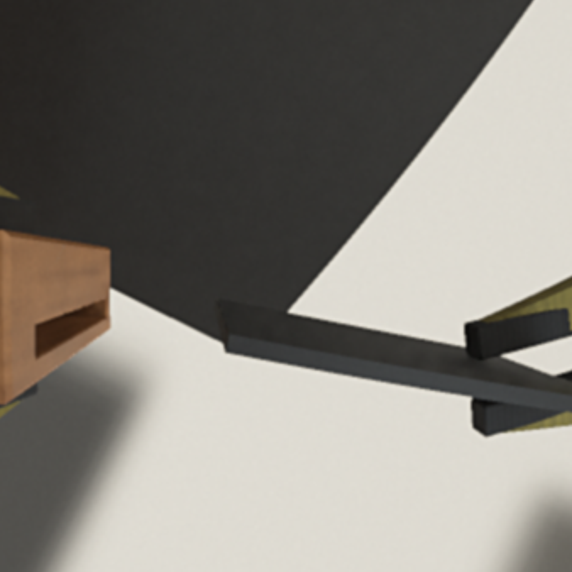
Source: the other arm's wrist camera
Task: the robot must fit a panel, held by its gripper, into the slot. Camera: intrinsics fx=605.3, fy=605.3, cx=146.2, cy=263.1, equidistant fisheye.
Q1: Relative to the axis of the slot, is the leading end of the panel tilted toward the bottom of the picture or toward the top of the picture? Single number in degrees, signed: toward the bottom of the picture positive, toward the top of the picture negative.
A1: -11
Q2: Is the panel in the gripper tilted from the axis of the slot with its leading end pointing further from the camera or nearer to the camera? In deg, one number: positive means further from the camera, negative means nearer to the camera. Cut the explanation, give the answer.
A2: -1
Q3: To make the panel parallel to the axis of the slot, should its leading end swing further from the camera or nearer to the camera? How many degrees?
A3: 1° further
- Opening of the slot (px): (81, 320)
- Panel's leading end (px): (219, 318)
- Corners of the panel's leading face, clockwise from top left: (216, 298), (228, 333), (224, 352), (213, 309)
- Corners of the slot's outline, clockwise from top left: (35, 325), (107, 298), (107, 317), (35, 358)
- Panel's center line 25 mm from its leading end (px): (331, 340)
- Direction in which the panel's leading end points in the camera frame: [-0.98, -0.20, 0.08]
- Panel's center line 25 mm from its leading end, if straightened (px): (334, 317)
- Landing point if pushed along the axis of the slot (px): (84, 317)
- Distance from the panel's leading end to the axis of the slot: 4.1 mm
